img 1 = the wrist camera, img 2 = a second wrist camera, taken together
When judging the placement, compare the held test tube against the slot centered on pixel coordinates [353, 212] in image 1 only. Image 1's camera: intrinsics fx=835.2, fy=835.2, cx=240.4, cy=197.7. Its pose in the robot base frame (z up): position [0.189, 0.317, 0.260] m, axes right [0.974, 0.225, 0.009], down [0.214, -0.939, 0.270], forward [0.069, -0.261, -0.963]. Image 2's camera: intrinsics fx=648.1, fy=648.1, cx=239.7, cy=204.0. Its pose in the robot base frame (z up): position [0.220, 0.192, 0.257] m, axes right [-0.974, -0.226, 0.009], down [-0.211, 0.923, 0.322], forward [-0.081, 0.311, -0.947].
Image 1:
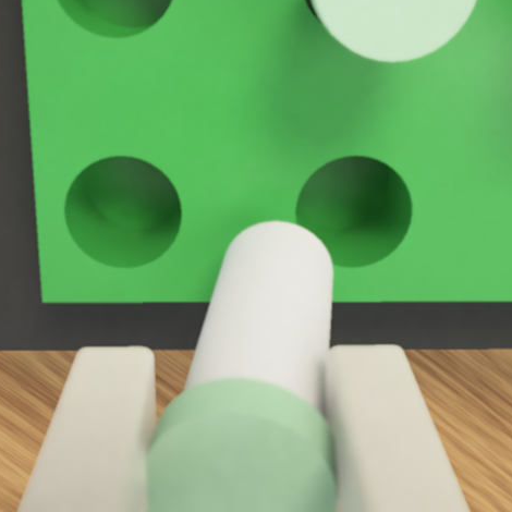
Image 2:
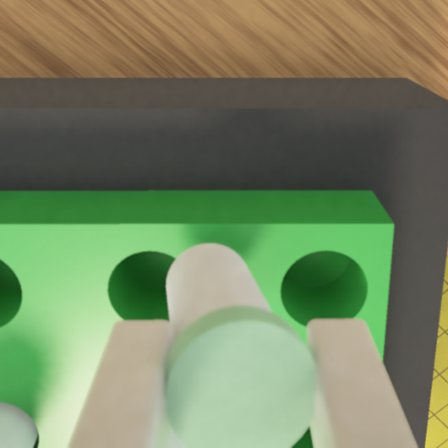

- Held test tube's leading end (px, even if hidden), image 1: x=278, y=268
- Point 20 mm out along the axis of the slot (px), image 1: x=369, y=244
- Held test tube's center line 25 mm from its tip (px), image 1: x=265, y=339
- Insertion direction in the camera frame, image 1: [-0.01, -0.27, 0.96]
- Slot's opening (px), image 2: x=151, y=291
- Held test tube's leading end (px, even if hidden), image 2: x=208, y=282
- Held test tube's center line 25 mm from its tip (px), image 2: x=219, y=317
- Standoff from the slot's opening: 11 mm
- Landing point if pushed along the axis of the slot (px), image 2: x=209, y=264
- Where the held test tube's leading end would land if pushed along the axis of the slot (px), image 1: x=275, y=249
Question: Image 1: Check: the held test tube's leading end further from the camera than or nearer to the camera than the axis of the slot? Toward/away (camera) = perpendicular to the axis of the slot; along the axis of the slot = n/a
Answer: Further
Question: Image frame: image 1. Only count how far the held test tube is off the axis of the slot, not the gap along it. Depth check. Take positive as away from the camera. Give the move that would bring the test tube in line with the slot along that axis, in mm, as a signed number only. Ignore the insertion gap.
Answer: -3
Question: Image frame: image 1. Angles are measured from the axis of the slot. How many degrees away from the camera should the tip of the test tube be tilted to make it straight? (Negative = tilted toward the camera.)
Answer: 5°
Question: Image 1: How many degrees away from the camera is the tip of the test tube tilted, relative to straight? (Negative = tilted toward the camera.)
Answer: -5°
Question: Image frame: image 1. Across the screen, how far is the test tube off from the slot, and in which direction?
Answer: 18 mm to the left
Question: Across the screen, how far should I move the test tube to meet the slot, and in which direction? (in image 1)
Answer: 18 mm to the right
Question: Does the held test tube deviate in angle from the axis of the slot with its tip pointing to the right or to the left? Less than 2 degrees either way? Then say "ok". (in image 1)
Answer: Right
